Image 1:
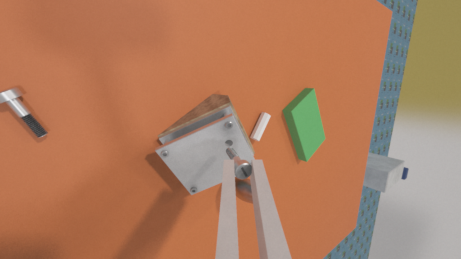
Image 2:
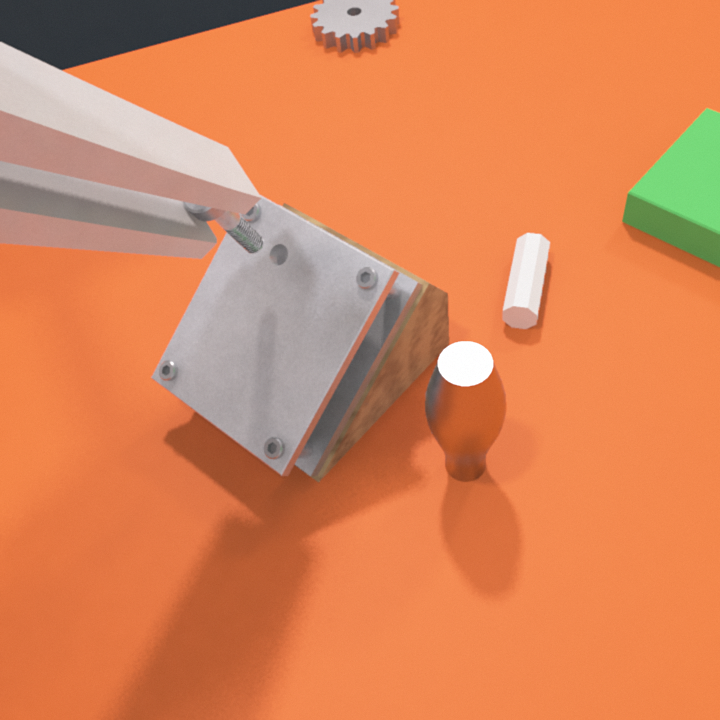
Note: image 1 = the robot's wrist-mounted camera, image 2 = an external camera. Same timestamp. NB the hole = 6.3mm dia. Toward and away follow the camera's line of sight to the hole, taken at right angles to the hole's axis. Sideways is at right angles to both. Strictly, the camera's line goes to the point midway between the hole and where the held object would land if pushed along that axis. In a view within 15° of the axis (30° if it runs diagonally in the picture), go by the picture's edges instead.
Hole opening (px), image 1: (228, 143)
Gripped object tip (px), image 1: (229, 150)
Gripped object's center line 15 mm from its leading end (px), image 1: (236, 160)
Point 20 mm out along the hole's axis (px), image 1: (232, 159)
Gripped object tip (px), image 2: (254, 244)
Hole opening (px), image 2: (278, 254)
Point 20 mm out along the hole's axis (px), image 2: (239, 237)
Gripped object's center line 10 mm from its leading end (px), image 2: (237, 227)
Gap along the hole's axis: 11 mm
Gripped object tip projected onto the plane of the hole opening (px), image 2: (275, 253)
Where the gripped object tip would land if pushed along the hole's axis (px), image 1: (227, 142)
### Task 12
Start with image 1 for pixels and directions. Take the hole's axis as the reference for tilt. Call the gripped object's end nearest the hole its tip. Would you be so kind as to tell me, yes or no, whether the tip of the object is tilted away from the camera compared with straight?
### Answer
Yes
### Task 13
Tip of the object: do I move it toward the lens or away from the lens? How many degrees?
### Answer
Toward the lens, 6°
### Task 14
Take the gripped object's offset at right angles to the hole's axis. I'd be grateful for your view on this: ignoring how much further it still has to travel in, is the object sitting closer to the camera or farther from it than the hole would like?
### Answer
closer
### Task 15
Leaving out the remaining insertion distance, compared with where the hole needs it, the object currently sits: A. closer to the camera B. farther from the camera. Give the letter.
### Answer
A
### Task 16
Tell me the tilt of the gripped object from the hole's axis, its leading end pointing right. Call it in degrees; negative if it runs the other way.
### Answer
-12
